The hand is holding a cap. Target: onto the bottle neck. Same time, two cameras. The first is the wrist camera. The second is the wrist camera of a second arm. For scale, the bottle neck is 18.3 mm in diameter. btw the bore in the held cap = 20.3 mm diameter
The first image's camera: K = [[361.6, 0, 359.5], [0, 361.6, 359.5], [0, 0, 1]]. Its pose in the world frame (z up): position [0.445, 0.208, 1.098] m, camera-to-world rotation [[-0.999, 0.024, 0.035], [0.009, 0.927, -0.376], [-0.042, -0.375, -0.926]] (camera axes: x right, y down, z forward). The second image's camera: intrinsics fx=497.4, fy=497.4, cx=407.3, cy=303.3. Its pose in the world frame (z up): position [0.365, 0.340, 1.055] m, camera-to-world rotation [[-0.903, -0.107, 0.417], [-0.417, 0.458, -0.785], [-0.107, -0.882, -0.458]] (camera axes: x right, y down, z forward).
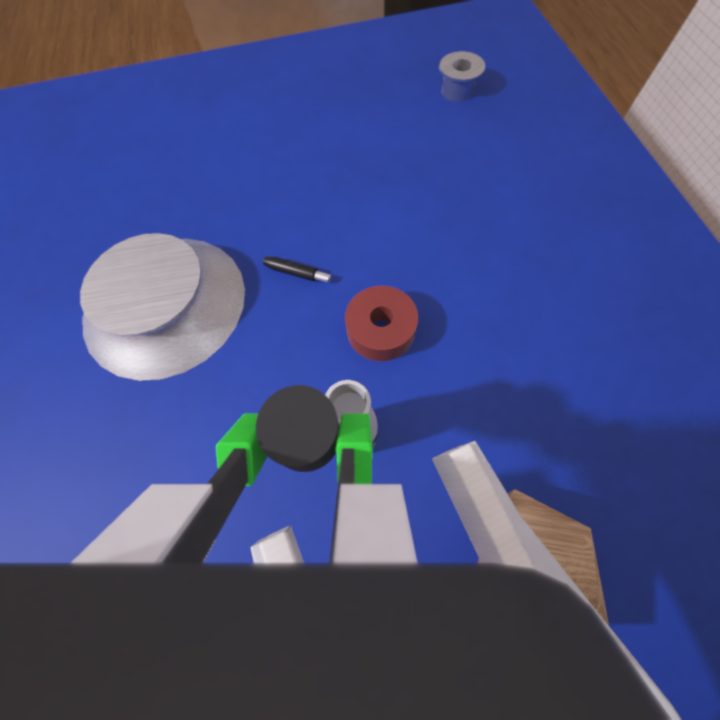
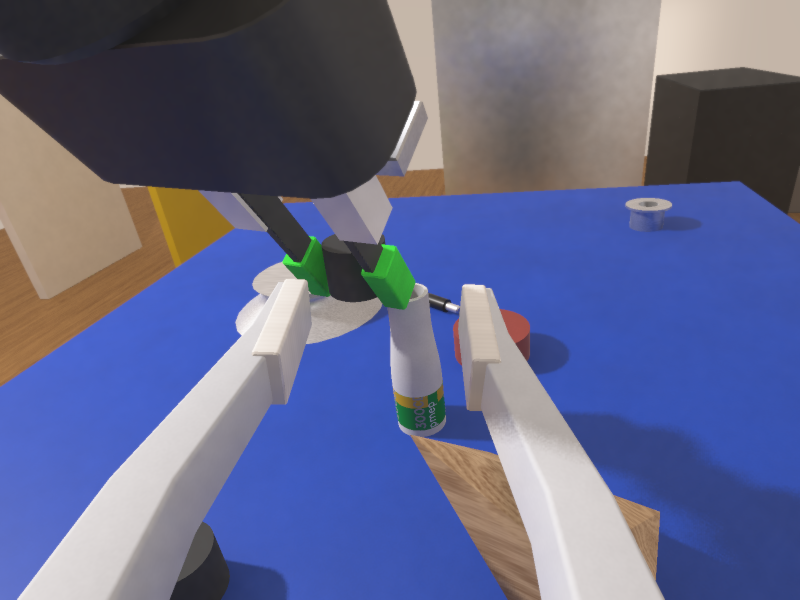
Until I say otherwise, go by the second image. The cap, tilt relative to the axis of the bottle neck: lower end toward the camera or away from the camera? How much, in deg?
Away, 2°
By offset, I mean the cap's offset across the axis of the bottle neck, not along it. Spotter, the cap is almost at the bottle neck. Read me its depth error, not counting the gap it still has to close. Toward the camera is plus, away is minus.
+4.9 mm
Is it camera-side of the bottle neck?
Yes.
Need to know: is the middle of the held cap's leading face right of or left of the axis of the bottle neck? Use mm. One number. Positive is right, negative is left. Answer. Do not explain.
-19.4
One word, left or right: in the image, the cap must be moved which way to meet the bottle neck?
right
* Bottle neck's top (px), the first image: (347, 402)
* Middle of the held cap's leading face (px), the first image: (306, 435)
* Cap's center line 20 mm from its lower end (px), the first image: (297, 424)
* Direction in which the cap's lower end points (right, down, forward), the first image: [0.00, 0.37, 0.93]
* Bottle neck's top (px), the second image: (406, 291)
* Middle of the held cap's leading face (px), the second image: (359, 288)
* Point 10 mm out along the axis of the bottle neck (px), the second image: (404, 270)
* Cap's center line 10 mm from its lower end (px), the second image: (356, 265)
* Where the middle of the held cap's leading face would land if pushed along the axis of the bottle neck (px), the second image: (362, 303)
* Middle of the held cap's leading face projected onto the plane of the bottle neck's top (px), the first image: (309, 439)
